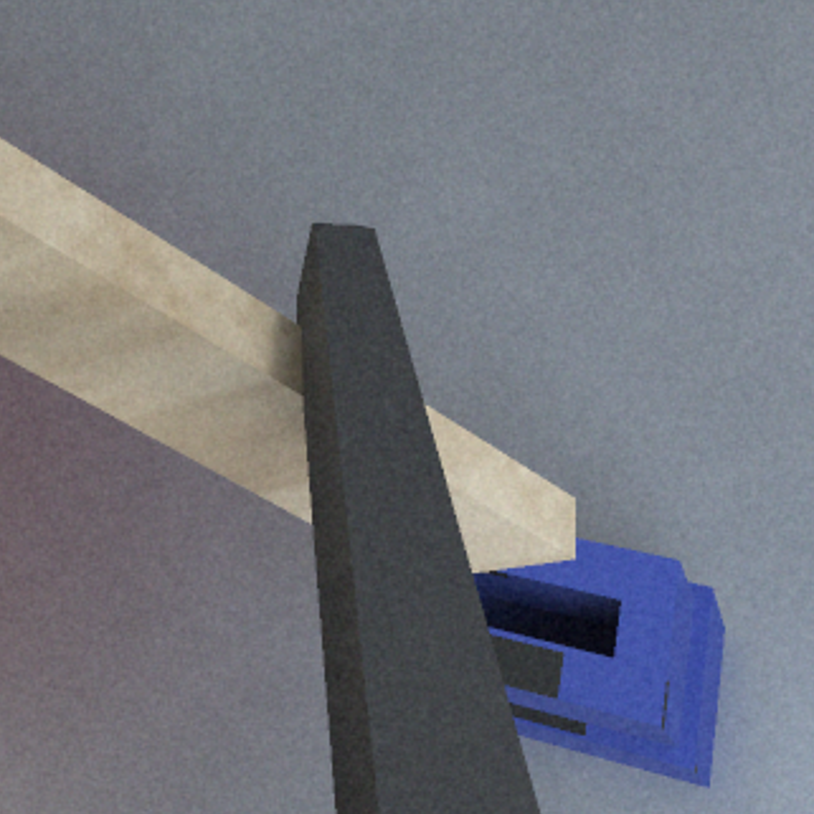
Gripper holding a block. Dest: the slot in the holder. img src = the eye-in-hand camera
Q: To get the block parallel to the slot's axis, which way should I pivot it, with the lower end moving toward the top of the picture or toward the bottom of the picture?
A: up

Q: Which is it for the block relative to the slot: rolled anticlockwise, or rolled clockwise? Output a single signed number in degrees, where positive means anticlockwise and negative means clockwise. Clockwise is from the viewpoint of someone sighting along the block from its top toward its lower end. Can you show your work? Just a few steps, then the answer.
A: Across its lower end, its midline runs from x=495, y=567 to x=496, y=517
Matched to the slot, that would run from x=491, y=567 to x=501, y=517
So it's rolled about 12° anticlockwise
Answer: 12

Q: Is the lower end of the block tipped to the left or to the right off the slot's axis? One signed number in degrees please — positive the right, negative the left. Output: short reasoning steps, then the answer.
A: Lower end at x=496, y=542
50 mm back along its center line: x=109, y=317
If it were straight, that would be at x=377, y=404
The difference has a component of 289.4 px to the left
At about 13.02 px/mm, that's 289.4 / 13.02 = 22.2 mm
Its top leans asin(22.2 / 50) = 26° that way, so its lower end points to the right
Answer: 26

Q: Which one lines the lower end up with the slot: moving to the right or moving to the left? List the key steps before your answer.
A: Lower end at x=496, y=542, slot at x=533, y=608
Gap along the axis ≈ 40.4 mm
Pushed straight in, it lands at x=552, y=608
Its miss has a component of 19.1 px to the right
Scale that way ≈ 8.84 px/mm
Offset = 19.1 / 8.84 = 2.2 mm
Answer: left

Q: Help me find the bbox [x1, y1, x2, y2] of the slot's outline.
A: [449, 562, 621, 658]

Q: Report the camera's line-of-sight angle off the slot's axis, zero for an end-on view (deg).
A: 11

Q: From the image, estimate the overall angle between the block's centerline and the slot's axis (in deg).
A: 30
